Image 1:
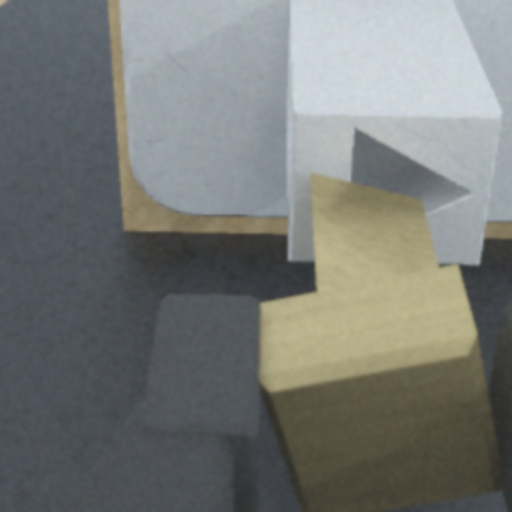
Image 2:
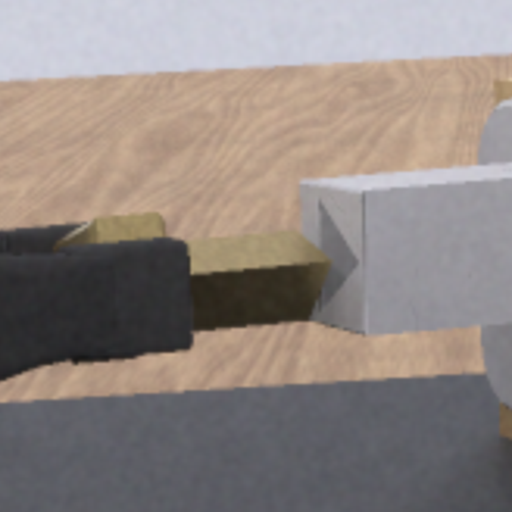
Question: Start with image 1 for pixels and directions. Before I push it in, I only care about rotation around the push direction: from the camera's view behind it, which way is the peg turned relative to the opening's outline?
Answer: Counterclockwise
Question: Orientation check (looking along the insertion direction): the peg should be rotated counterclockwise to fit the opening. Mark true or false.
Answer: False
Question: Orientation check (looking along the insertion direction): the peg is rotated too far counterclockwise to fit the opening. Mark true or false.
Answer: True
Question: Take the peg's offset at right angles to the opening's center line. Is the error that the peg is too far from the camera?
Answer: Yes
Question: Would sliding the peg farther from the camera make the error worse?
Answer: Yes
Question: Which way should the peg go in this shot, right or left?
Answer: It should go right.
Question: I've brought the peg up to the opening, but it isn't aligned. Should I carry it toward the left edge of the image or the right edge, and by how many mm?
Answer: The right edge, 4.3 mm
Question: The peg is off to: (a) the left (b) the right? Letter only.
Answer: a
